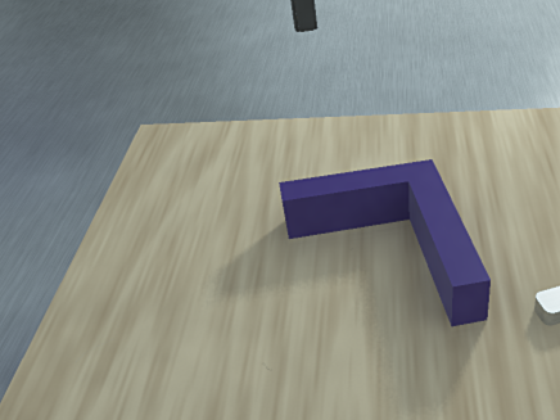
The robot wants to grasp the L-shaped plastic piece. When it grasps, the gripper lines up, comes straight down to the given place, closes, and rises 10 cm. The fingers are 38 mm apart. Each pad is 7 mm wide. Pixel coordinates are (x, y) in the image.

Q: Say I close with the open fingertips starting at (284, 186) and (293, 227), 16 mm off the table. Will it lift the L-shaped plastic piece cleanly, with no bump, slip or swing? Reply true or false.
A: true
